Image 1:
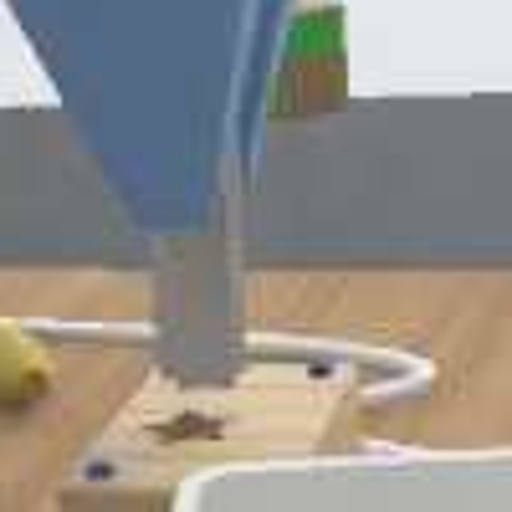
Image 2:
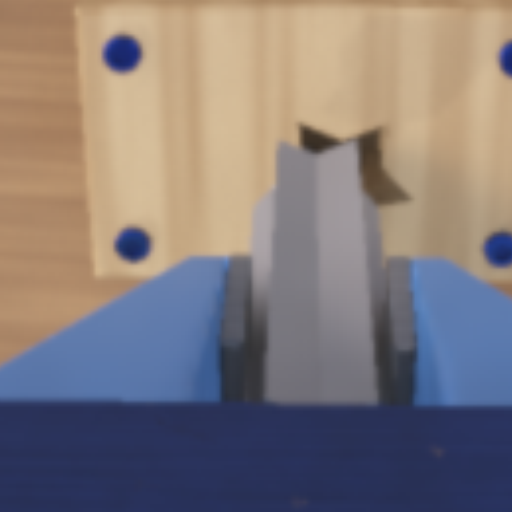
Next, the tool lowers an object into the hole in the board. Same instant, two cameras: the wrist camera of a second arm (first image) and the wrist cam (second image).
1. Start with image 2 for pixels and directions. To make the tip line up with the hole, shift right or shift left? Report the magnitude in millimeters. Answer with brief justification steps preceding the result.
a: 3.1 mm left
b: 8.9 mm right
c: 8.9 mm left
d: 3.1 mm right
Tip at (316, 188), hole at (342, 178)
Gap along the axis ≈ 7.4 mm
Pushed straight in, it lands at (316, 161)
Its miss has a component of 25.6 px left
Scale that way ≈ 8.27 px/mm
Offset = 25.6 / 8.27 = 3.1 mm
Answer: d
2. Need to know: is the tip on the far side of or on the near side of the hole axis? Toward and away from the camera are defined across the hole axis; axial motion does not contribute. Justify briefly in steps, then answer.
Image 2: tip at (316, 188), hole at (342, 178)
Image 1: tip at (203, 378), hole at (189, 427)
Let g be the gap along the axis, d the offset away from image 2's camera, and s the offset to the right in image 2
s ≈ -3.1 mm
In image 2 it looks 1.1 mm out along the axis: 0.44 g + 0.9 d + 0.02 s = 1.1
In image 1 it looks 7.7 mm out along the axis: 0.94 g + 0.09 d - 0.33 s = 7.7
Solving: g = 7.3 mm, d = -2.3 mm
Answer: Near side
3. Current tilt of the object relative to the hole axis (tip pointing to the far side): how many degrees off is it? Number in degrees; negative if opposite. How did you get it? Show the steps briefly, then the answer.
Tip at (316, 188)
30 mm back along its center line: (318, 314)
If it were straight, that would be at (314, 325)
The difference has a component of 10.2 px to the near side
At about 8.72 px/mm, that's 10.2 / 8.72 = 1.2 mm
Its tail end leans asin(1.2 / 30) = 2° that way, so its tip points to the far side
Answer: 2
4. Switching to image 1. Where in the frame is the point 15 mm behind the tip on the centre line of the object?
(198, 289)
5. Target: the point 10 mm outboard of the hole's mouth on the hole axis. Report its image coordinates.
(184, 369)
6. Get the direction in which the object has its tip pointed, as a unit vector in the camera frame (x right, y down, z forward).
[0.07, 0.90, 0.42]
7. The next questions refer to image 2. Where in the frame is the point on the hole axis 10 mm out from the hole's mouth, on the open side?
(343, 216)
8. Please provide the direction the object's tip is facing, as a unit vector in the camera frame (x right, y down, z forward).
[-0.01, -0.54, 0.84]
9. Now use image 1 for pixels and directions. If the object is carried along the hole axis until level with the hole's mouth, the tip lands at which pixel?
(207, 420)
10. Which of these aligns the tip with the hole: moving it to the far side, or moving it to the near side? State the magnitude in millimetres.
2.4 mm to the near side
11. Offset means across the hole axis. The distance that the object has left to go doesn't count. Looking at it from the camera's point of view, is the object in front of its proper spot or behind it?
behind
